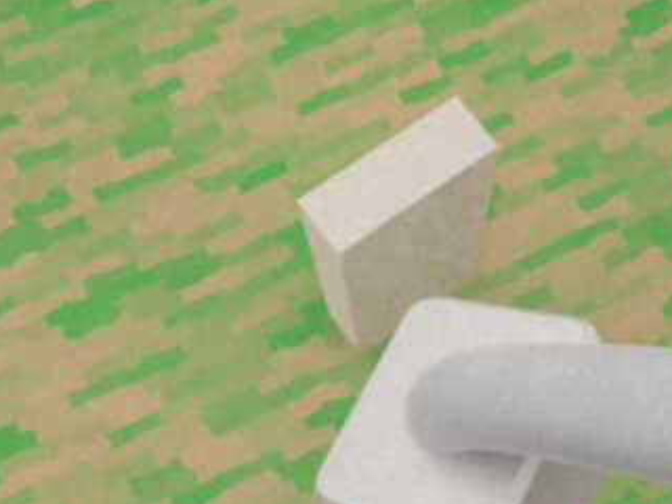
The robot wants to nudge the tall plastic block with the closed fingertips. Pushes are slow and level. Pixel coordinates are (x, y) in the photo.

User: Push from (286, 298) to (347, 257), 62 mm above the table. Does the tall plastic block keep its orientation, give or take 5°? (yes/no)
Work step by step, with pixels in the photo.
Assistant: In the photo, it goes mostly right.
The center of mass is at (401, 242). Projected to the push's height, it's at (400, 221).
The push's line passes through the center of mass.
Pushing right, through the center of mass, slides it with almost no turn.
Answer: yes
